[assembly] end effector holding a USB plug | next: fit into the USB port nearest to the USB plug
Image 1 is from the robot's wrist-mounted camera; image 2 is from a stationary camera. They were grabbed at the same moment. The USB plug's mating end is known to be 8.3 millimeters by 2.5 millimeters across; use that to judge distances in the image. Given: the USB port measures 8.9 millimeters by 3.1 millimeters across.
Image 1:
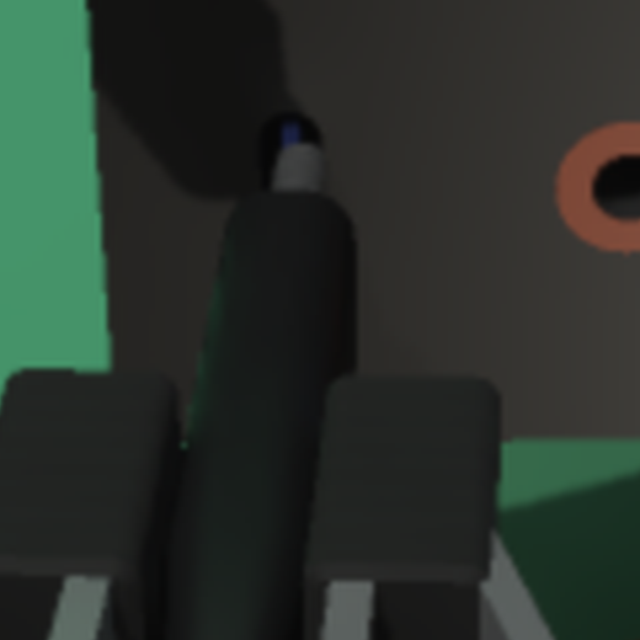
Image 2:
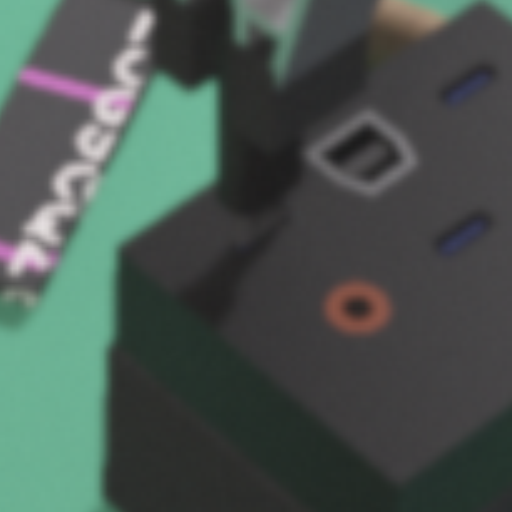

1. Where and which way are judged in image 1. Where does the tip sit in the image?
[304, 215]
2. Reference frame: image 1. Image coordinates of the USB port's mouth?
[292, 191]
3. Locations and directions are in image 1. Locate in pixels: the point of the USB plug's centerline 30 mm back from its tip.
[249, 570]
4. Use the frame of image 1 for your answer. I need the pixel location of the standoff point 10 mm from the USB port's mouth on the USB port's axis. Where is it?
[288, 294]
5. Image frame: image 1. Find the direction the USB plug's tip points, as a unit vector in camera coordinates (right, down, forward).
[0.00, -0.52, 0.85]
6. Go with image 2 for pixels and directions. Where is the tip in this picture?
[259, 227]
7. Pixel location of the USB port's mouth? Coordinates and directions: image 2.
[260, 228]
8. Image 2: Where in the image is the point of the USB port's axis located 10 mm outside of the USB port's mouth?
[264, 174]
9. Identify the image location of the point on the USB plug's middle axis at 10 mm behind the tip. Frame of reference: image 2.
[260, 170]
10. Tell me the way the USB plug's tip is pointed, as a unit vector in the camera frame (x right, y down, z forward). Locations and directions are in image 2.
[0.12, 0.63, 0.77]
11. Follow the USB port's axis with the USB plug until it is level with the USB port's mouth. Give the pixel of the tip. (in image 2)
[259, 234]
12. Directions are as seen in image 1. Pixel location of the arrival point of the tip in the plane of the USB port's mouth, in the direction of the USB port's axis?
[304, 203]
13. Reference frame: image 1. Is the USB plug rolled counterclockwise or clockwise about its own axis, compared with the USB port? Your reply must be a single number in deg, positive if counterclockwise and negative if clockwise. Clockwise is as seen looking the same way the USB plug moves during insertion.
0
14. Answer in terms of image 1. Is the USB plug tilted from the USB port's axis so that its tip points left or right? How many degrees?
right, 3 deg
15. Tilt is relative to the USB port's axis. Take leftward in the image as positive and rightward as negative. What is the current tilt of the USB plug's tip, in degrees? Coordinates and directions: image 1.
-3°
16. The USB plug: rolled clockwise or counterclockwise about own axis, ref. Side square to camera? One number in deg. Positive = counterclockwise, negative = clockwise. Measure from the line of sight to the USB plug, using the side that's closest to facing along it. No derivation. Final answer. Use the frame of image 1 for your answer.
+9
